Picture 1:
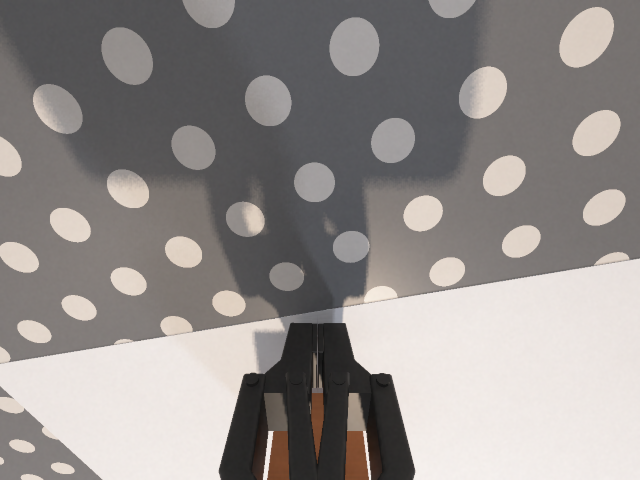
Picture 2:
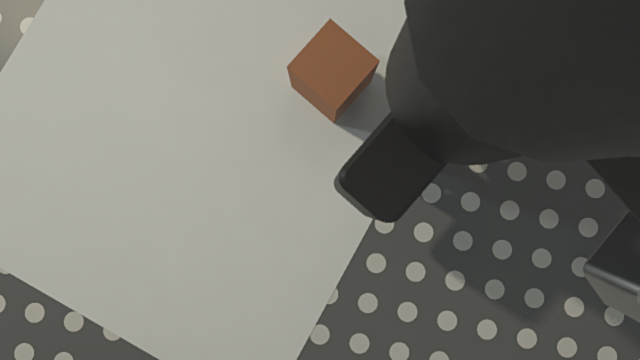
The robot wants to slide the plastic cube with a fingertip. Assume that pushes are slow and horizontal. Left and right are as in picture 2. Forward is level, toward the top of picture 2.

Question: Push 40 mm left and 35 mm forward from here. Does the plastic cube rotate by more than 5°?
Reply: No.
